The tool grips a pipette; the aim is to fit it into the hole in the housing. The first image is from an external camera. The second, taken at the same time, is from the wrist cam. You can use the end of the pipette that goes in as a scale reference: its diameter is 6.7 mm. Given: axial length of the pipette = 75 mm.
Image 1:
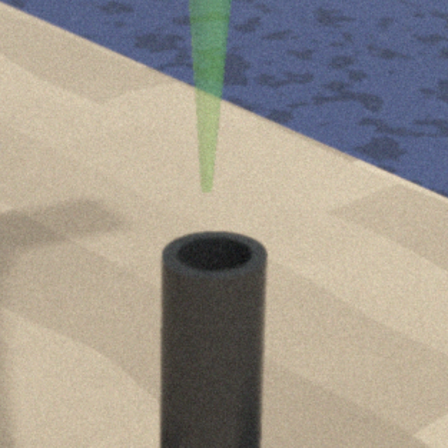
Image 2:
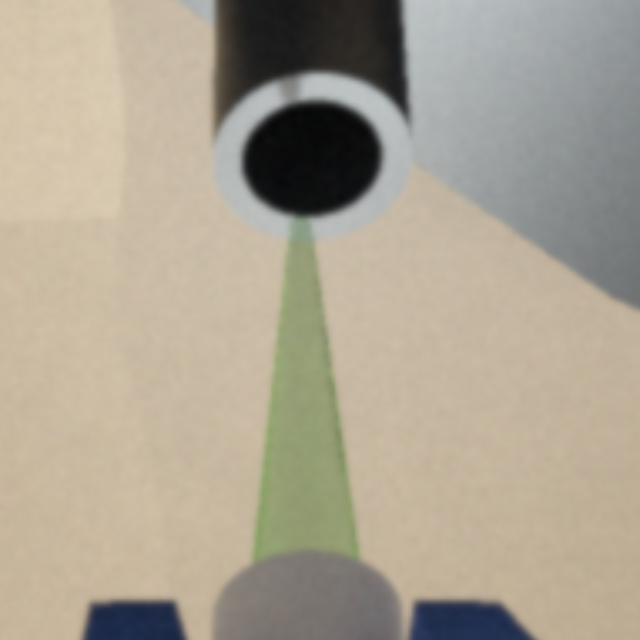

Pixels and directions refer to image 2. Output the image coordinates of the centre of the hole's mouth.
(311,159)

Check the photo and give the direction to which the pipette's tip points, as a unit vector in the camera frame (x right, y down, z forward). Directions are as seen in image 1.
[-0.07, 0.95, 0.32]

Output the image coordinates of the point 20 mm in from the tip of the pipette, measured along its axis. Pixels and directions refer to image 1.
(209,39)

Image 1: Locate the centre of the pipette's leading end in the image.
(206,190)

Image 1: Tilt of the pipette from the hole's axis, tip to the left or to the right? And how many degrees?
0°

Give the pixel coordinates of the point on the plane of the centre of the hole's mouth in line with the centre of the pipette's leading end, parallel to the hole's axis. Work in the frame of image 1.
(205,253)

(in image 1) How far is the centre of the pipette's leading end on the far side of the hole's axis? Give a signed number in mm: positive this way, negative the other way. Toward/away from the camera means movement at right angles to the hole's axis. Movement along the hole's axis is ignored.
0

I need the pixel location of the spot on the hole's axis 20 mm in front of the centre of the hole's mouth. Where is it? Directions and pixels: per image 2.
(315,341)

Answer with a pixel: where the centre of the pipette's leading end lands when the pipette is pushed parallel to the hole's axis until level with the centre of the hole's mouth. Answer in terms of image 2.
(299,149)

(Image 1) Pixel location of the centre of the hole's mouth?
(214,254)

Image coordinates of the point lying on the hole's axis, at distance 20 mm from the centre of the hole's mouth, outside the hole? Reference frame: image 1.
(217,107)

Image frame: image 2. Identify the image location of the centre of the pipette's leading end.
(300,225)

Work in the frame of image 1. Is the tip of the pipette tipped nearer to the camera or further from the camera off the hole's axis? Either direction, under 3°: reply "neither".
neither

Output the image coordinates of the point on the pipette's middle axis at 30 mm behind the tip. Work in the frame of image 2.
(305,526)
